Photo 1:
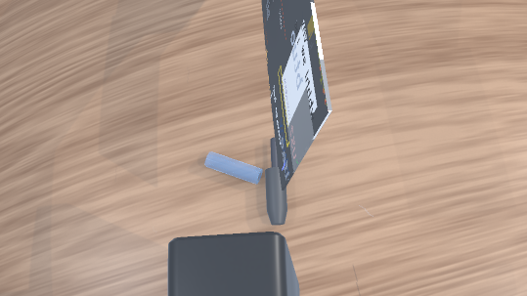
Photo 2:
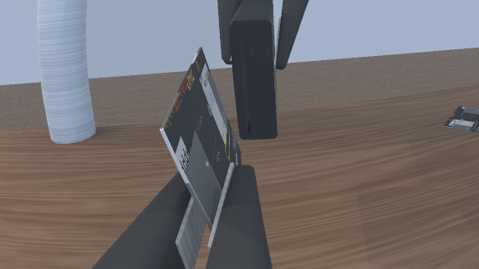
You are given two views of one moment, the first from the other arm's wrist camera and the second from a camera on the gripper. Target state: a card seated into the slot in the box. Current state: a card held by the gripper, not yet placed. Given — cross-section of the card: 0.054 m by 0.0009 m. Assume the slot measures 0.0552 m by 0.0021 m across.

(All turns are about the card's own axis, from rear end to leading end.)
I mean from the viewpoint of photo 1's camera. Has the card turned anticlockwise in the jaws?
no
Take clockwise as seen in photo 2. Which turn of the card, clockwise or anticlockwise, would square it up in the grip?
clockwise
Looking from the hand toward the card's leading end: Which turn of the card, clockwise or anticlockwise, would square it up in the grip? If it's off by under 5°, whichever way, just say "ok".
clockwise
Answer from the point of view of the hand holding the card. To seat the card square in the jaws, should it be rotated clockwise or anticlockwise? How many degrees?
clockwise, 16°
